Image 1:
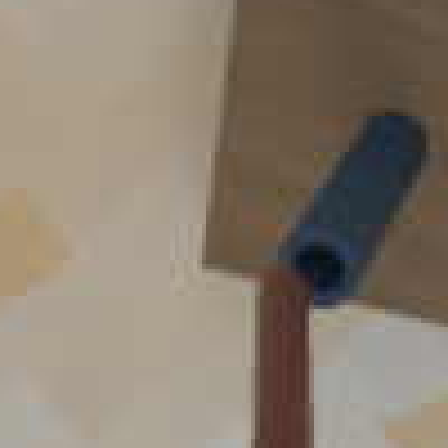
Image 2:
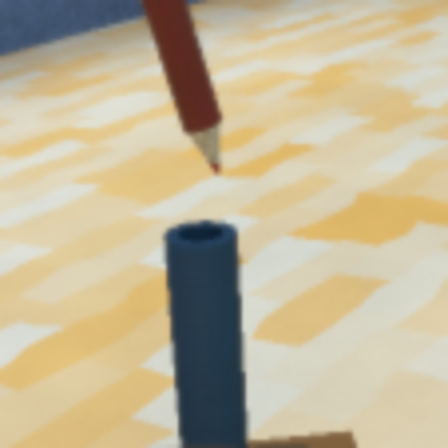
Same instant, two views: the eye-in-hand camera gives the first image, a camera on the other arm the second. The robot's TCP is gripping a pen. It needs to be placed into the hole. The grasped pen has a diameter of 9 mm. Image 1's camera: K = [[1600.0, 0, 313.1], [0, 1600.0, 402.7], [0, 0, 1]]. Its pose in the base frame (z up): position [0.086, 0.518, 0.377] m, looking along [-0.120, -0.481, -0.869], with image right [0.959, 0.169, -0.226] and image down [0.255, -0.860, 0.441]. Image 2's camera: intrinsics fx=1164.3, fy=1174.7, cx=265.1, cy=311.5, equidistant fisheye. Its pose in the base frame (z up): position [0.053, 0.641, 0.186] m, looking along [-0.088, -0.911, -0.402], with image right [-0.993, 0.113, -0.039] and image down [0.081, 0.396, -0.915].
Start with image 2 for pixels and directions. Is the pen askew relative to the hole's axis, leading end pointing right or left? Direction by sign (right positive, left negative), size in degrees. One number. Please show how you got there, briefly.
Leading end at (218, 174)
30 mm back along its center line: (177, 45)
If it were straight, that would be at (211, 37)
The difference has a component of 34.1 px left
At about 4.78 px/mm, that's 34.1 / 4.78 = 7.1 mm
Its tail end leans asin(7.1 / 30) = 14° that way, so its leading end points right
=> 14

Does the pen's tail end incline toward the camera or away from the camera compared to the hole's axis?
Toward

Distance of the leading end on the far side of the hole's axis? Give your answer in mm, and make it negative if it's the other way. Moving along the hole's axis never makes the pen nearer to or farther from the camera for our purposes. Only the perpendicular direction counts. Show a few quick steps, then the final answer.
Image 2: leading end at (218, 174), hole at (200, 233)
Image 1: leading end at (282, 264), hole at (318, 268)
Let g be the gap along the axis, d the offset away from image 2's camera, and s the offset to the right in image 2
s ≈ 4.8 mm
In image 2 it looks 12.5 mm out along the axis: 0.94 g + 0.34 d = 12.5
In image 1 it looks 2.7 mm out along the axis: 0.43 g + 0.87 d + 0.25 s = 2.7
Solving: g = 15.4 mm, d = -5.9 mm
=> -5.9
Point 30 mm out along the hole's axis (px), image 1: (280, 331)
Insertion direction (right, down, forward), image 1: [0.23, -0.44, 0.87]
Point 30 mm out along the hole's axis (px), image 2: (192, 103)
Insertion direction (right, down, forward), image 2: [0.04, 0.91, 0.40]
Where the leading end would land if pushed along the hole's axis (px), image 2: (222, 240)
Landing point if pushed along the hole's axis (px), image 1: (301, 234)
